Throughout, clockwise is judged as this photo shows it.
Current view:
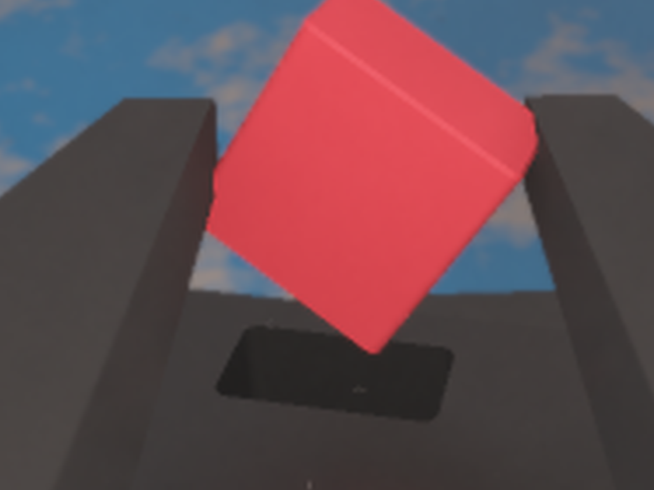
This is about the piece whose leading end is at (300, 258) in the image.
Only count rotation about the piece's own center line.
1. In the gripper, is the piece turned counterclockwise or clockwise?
clockwise
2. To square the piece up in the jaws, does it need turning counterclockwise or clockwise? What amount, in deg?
25° counterclockwise
